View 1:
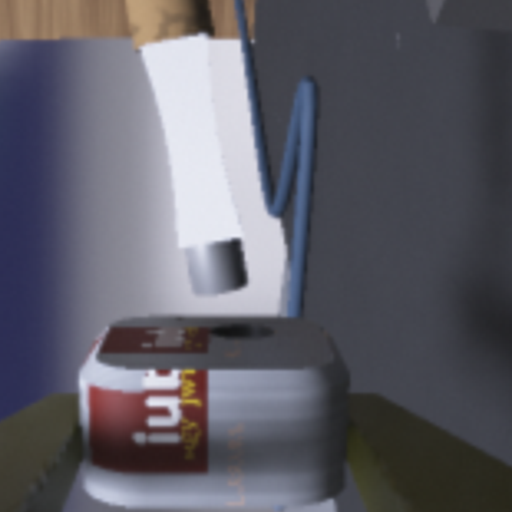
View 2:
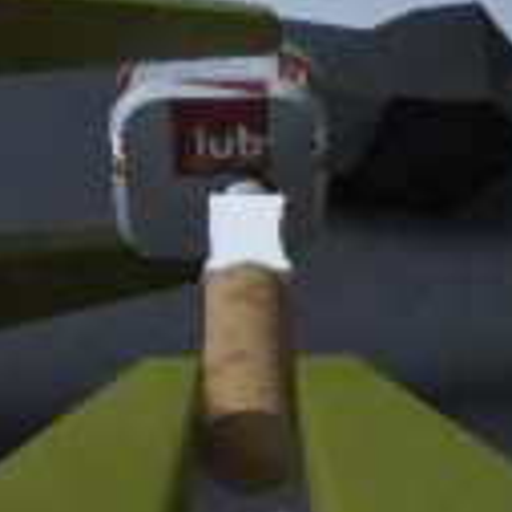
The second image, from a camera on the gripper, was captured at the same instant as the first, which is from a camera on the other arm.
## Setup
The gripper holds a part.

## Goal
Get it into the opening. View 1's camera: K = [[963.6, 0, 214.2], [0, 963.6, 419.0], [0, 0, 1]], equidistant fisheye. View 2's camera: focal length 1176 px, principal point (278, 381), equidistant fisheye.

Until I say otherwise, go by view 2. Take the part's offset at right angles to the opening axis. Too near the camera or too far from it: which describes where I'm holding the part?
Too near the camera.
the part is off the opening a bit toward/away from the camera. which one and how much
toward, 3 mm
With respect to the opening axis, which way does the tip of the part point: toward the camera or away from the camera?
away
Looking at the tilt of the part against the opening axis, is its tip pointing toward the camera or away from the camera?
away
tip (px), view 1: (221, 288)
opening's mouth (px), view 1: (242, 331)
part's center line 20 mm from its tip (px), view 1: (192, 137)
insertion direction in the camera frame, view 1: [0.00, 0.95, 0.31]
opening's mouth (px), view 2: (250, 199)
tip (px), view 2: (247, 203)
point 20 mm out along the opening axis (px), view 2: (252, 273)
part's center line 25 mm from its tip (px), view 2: (247, 273)
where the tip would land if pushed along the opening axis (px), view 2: (247, 183)
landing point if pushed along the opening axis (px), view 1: (220, 332)
